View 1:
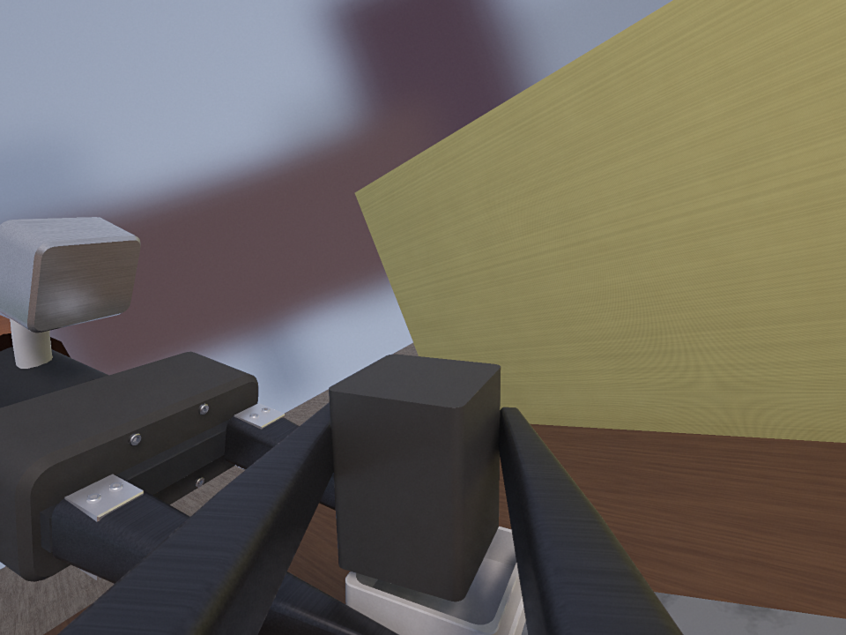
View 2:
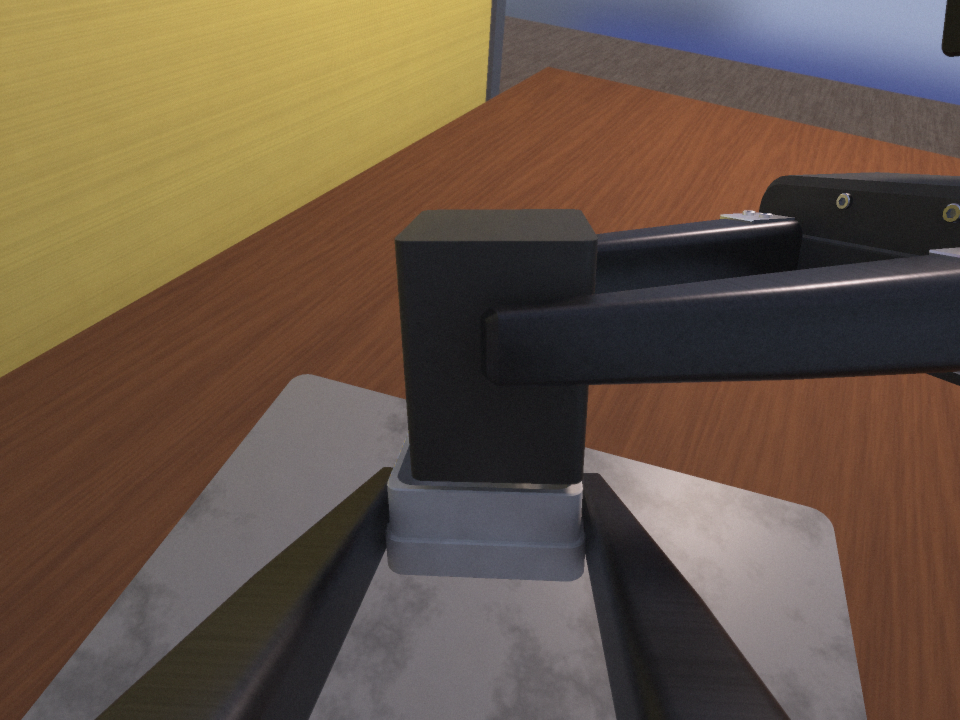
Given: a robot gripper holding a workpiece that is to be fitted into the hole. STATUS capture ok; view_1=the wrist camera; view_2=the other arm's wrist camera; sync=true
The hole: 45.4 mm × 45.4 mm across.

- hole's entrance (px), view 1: (444, 556)
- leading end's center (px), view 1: (422, 543)
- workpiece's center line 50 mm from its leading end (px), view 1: (420, 400)
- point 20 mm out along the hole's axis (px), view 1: (445, 503)
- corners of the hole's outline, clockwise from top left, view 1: (411, 505), (526, 536), (489, 629), (349, 579)
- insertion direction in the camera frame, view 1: [-0.02, 0.98, 0.21]
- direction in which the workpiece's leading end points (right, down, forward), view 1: [0.02, 0.98, 0.20]
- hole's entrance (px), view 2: (489, 443)
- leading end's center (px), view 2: (499, 438)
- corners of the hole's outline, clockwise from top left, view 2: (423, 407), (564, 410), (575, 490), (393, 484)
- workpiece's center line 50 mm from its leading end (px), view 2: (498, 256)
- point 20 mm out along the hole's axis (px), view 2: (488, 378)
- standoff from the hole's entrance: 5 mm
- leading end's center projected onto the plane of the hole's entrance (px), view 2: (499, 454)
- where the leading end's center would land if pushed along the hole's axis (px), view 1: (422, 557)

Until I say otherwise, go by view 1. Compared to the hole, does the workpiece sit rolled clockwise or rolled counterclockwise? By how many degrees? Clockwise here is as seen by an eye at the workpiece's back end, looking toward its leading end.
counterclockwise, 1°

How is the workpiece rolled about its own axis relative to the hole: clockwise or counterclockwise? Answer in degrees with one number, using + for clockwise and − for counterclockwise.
-1

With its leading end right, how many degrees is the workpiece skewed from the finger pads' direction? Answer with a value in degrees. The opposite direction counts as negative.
2

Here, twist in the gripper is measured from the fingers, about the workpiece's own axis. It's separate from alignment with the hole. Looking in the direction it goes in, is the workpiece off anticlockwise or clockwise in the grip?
clockwise

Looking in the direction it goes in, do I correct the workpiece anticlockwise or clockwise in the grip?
anticlockwise

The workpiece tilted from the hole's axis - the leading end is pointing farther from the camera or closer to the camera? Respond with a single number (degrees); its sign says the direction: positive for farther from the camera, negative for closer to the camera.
-1

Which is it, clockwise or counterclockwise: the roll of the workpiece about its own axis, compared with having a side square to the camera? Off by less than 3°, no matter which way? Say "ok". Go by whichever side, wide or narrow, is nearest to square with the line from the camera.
clockwise

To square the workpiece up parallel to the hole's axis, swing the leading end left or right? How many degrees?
left, 2°

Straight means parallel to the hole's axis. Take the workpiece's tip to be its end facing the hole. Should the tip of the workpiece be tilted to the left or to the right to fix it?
The tip should be tilted to the left.

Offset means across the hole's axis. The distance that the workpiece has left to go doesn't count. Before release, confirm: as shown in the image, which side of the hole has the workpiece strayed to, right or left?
Left

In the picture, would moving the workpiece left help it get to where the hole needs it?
No

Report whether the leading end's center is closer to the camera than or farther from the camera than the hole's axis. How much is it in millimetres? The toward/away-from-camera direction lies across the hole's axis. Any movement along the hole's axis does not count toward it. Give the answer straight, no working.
closer, 1 mm
